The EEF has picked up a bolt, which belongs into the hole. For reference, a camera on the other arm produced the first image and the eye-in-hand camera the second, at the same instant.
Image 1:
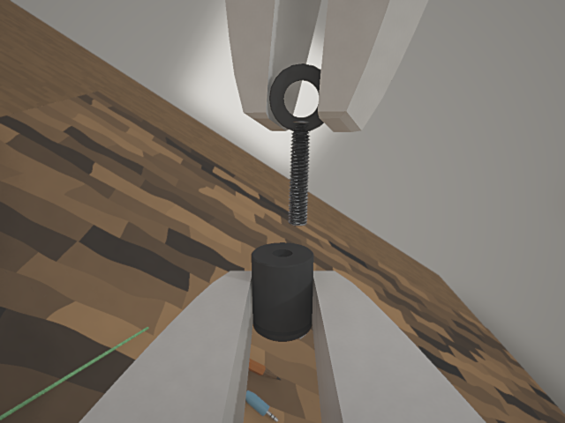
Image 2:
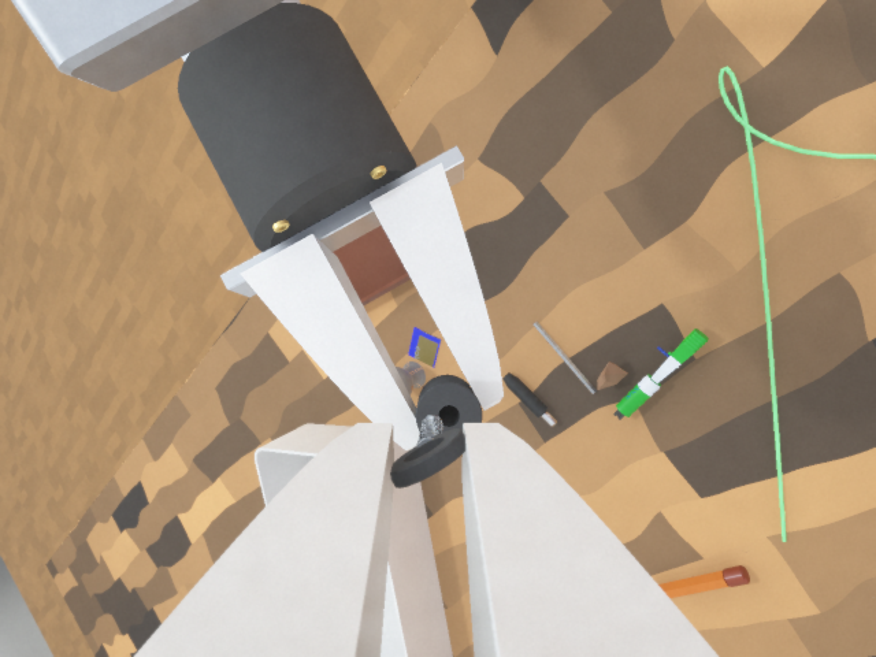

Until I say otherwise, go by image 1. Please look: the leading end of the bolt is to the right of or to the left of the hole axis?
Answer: Right

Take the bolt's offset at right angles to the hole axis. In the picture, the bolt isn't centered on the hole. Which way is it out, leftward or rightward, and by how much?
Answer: Rightward, 4.8 mm

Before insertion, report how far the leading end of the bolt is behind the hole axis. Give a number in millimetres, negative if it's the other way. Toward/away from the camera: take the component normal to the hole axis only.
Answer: -1.8

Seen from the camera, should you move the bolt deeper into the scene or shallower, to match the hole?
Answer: Deeper
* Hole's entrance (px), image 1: (282, 253)
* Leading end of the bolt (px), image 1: (297, 223)
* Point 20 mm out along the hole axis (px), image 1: (282, 193)
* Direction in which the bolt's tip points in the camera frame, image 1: [-0.02, 0.96, 0.28]
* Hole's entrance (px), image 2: (449, 416)
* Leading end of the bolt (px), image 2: (432, 424)
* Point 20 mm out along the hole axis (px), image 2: (451, 428)
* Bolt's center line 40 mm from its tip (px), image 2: (427, 460)
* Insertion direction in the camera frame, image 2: [-0.01, -0.01, 1.00]
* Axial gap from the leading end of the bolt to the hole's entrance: 10.8 mm
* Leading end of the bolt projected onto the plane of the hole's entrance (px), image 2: (432, 418)
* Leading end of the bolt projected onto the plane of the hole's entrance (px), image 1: (297, 255)
